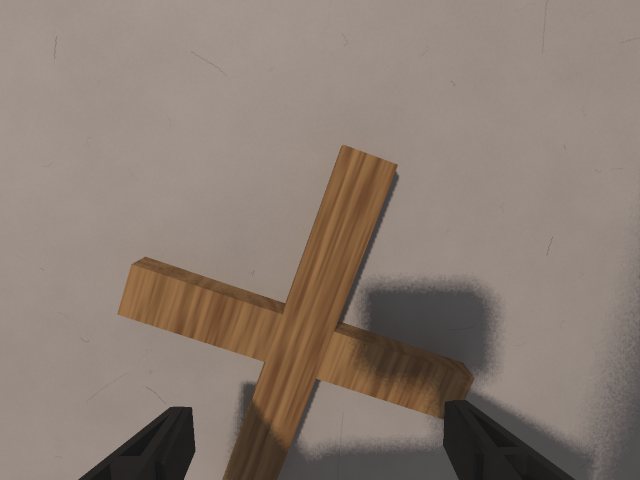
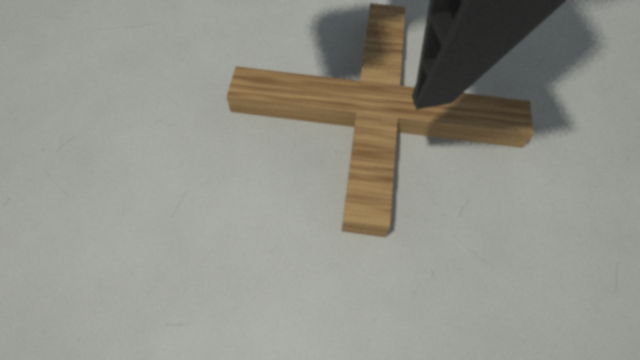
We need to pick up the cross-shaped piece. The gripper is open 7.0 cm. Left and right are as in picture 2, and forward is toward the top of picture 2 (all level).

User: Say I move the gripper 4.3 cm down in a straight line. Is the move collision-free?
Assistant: No
